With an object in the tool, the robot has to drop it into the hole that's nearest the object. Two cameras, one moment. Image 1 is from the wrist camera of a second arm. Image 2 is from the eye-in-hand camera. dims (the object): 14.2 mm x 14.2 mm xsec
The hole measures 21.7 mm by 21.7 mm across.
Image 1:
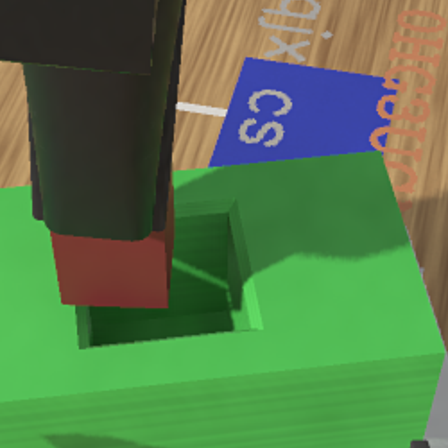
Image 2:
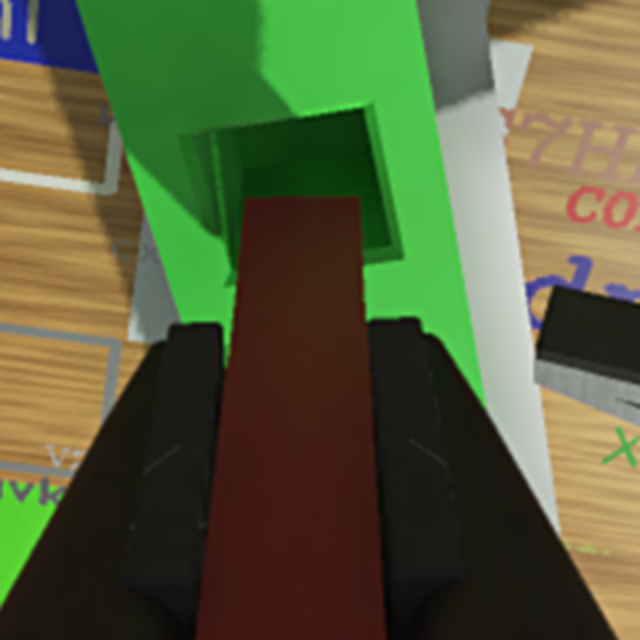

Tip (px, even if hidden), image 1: (120, 269)
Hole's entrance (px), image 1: (161, 270)
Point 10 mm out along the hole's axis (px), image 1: (158, 219)
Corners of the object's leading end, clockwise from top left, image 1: (78, 232), (170, 235), (164, 307), (66, 304)
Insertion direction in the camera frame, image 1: [0.01, 0.60, 0.80]
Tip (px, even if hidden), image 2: (303, 239)
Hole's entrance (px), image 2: (294, 198)
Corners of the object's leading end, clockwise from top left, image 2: (250, 198), (354, 197), (354, 279), (254, 280)
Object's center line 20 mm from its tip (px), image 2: (300, 361)
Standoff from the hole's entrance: 1.1 mm
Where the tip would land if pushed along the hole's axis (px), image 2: (303, 234)
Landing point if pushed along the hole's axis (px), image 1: (120, 274)
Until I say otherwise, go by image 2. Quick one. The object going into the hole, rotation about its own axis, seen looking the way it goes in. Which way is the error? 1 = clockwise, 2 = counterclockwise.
1
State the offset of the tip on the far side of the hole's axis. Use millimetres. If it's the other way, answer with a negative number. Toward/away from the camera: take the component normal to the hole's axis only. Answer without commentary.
+5.5
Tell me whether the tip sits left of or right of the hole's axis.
Right
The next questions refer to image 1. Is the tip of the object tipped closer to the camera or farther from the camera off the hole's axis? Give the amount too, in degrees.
0 deg
